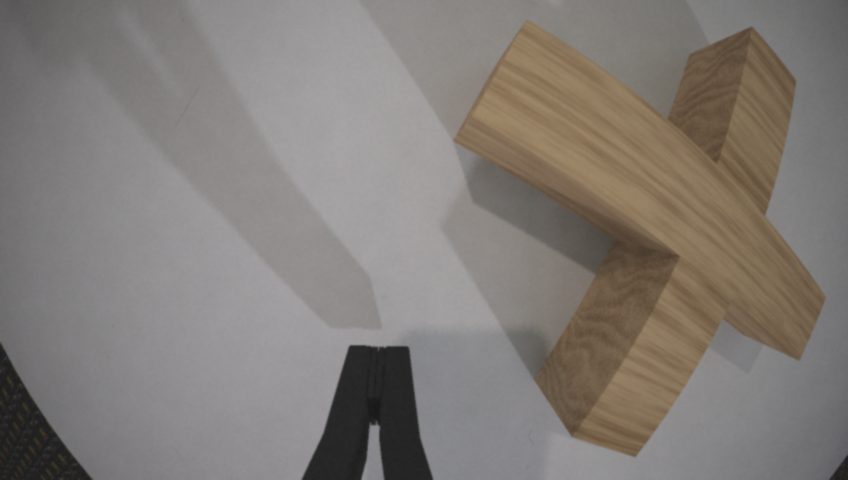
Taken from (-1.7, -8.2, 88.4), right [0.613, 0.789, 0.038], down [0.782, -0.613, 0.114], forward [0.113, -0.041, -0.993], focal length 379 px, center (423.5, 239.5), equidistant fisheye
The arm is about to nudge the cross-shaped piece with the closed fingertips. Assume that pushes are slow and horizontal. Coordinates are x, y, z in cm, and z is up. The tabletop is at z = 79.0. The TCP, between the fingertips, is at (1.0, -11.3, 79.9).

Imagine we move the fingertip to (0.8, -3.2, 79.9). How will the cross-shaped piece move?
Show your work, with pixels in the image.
The push goes from (379, 361) to (627, 158).
In the image, it goes mostly right.
The center of mass is at (689, 228). Projected to the push's height, it's at (675, 226).
The push's line passes above the center of mass.
Pushing right, above the center of mass, turns it clockwise.
Answer: It slides, and turns clockwise by about 20° (seen from above).
